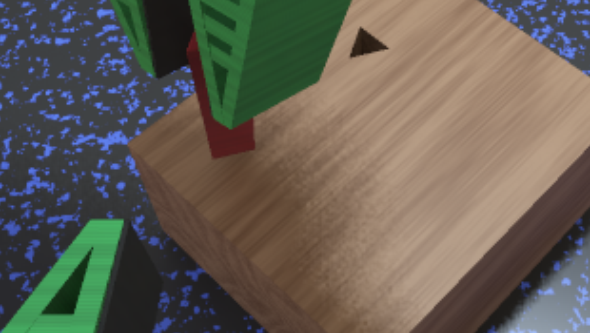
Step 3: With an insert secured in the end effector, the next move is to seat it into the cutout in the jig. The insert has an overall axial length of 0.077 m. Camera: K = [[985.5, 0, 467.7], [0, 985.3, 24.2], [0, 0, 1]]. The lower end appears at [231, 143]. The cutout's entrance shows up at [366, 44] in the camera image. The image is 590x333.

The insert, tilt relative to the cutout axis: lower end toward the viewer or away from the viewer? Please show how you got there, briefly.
If it were straight, the insert would be seen about 34° from end-on
It's seen about 13° from end-on
Its top leans 34 - 13 = 21° toward the viewer, so its lower end points away from the viewer
=> away

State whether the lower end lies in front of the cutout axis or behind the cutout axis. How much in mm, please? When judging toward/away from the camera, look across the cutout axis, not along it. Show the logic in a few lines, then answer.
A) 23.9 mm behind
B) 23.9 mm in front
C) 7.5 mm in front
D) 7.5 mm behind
Lower end at [231, 143], cutout at [366, 44]
Gap along the axis ≈ 3.2 mm
Pushed straight in, it lands at [233, 151]
Its miss has a component of 84.2 px toward the viewer
Scale that way ≈ 3.53 px/mm
Offset = 84.2 / 3.53 = 23.9 mm
=> B
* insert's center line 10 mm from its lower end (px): [229, 132]
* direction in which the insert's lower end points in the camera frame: [-0.19, 0.33, 0.93]
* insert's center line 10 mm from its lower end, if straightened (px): [224, 116]
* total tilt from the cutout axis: 22°
